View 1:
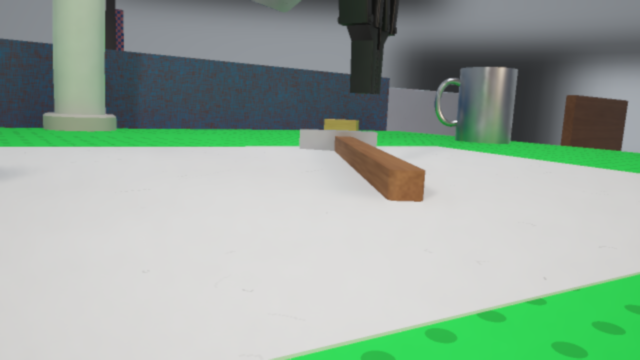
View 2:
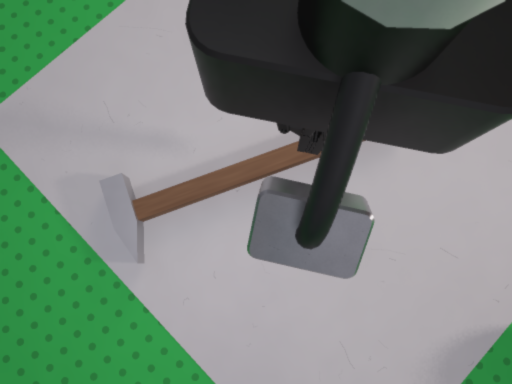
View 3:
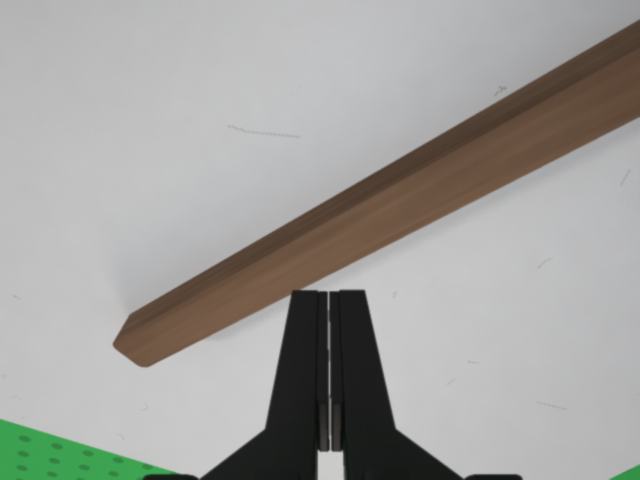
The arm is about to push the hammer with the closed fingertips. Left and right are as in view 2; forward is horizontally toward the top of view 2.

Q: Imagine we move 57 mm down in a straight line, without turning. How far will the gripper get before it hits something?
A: About 39 mm
